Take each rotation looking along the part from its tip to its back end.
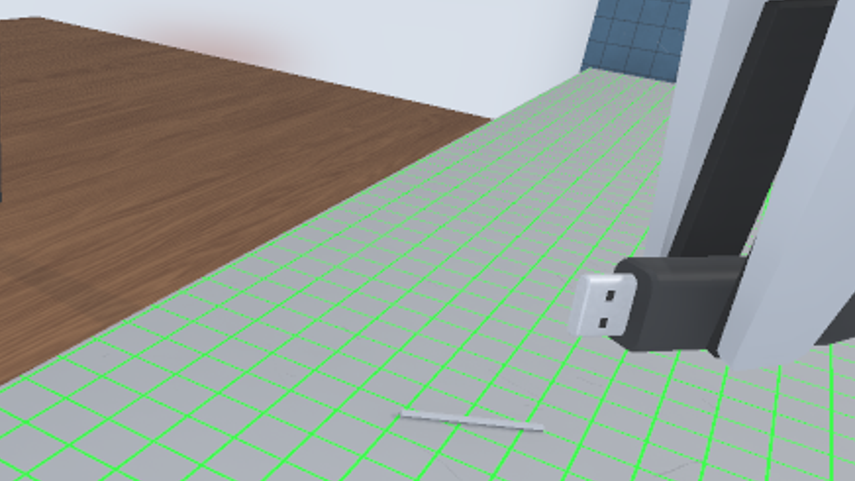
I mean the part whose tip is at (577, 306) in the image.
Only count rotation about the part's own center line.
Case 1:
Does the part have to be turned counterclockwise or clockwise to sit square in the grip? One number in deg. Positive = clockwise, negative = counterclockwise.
13
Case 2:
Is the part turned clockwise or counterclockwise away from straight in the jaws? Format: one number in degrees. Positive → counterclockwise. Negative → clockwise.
13
